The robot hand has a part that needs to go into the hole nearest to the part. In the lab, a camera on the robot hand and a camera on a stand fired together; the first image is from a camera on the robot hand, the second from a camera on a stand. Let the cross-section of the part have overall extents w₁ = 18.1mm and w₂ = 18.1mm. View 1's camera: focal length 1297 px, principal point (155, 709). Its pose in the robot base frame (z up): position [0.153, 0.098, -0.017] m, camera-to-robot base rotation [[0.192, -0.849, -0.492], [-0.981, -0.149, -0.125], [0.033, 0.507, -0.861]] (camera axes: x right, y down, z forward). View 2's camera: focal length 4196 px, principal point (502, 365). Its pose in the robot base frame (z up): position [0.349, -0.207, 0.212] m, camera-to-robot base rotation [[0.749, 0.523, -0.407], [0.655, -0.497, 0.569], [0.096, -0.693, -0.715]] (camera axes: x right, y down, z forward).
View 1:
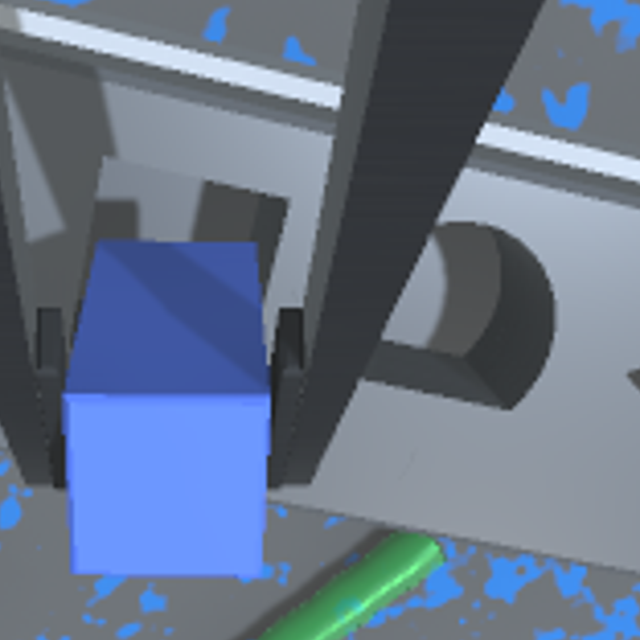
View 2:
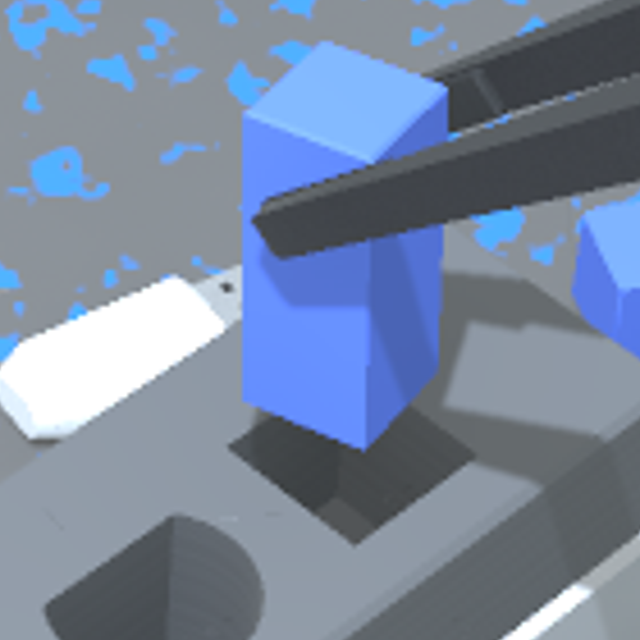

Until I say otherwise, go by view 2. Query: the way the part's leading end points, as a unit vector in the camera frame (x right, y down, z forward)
[-0.04, 0.77, 0.64]
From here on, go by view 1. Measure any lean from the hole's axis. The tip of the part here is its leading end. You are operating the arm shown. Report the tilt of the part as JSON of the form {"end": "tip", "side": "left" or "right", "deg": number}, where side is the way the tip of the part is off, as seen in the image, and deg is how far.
{"end": "tip", "side": "right", "deg": 4}
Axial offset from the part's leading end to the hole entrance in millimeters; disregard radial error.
9 mm
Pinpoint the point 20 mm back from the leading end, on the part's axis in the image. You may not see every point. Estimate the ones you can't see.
(172, 381)
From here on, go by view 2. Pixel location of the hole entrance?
(352, 451)
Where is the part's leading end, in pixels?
(340, 389)
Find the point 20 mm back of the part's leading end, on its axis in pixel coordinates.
(343, 267)
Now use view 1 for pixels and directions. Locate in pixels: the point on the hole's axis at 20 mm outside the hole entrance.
(185, 314)
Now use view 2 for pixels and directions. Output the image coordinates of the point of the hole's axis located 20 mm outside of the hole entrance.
(363, 343)
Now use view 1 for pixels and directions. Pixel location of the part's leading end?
(175, 317)
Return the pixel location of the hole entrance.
(176, 275)
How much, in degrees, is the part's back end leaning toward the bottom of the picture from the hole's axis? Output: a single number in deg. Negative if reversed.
+6
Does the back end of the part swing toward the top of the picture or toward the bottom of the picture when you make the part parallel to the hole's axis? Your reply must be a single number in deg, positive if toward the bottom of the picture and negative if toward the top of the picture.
-6
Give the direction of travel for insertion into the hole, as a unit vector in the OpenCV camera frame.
[-0.03, -0.51, 0.86]
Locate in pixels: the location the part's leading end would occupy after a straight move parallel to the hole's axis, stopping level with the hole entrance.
(172, 298)
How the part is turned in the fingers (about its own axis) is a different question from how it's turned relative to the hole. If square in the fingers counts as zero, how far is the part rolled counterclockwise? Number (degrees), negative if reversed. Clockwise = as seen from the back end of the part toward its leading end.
0
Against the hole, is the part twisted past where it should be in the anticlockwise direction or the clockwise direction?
anticlockwise
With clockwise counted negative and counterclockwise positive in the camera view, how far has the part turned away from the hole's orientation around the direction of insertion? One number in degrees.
+12°
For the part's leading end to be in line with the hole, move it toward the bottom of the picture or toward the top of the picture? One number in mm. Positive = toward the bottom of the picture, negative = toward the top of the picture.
-3
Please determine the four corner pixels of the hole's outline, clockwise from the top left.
(103, 156), (290, 199), (243, 383), (68, 347)
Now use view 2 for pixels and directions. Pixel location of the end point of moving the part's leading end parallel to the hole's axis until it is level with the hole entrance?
(335, 439)
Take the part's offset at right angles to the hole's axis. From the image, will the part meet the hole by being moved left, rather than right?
No
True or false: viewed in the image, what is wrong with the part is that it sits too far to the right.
False
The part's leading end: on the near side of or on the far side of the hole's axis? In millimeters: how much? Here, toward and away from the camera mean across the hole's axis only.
2 mm to the far side
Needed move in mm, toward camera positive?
2 mm
